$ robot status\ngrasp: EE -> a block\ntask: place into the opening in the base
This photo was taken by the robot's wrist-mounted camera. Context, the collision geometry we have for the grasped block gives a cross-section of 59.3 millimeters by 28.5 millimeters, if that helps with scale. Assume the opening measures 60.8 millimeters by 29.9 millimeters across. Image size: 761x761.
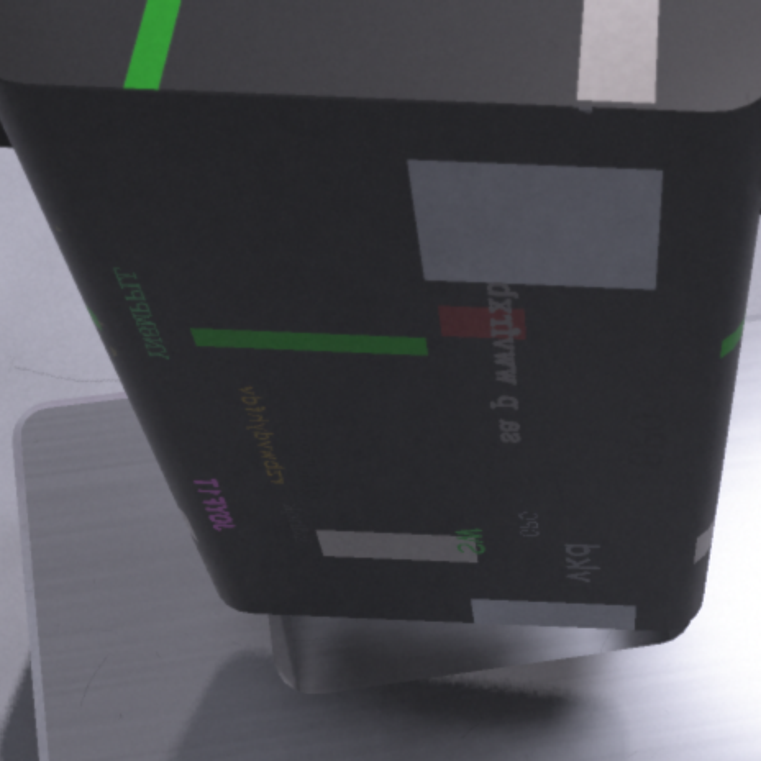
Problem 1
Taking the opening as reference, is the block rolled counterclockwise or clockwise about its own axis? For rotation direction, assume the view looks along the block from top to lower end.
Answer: Clockwise
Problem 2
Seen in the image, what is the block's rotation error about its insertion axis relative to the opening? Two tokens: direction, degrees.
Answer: clockwise 12
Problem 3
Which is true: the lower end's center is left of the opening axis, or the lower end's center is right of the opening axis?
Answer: Left
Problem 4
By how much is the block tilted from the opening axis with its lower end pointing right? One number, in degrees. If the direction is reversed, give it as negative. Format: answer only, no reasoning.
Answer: 4
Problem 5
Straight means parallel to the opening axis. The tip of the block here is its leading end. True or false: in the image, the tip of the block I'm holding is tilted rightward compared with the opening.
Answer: True
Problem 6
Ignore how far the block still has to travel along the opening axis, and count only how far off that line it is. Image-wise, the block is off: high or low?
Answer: Low
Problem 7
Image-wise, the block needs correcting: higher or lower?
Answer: Higher
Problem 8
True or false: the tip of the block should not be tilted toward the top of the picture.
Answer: False
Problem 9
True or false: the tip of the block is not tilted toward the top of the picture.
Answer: True
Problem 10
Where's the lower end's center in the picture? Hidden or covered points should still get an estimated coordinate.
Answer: (466,521)
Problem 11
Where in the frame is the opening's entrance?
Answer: (478,567)
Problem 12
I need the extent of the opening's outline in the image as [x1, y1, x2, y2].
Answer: [254, 442, 701, 700]
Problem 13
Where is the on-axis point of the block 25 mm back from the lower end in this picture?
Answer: (449,402)
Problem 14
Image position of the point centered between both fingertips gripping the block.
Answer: (405,124)
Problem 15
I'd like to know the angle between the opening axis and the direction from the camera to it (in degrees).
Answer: 13
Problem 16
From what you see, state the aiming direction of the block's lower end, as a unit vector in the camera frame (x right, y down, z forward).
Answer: [-0.02, 0.47, 0.88]
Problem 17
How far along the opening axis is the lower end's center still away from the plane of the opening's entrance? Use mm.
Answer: Hard to tell from nearly end-on: probably 13 to 36 mm. A side view would help.
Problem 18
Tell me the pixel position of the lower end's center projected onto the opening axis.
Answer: (476,509)
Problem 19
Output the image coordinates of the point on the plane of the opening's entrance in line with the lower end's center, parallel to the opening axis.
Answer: (469,578)
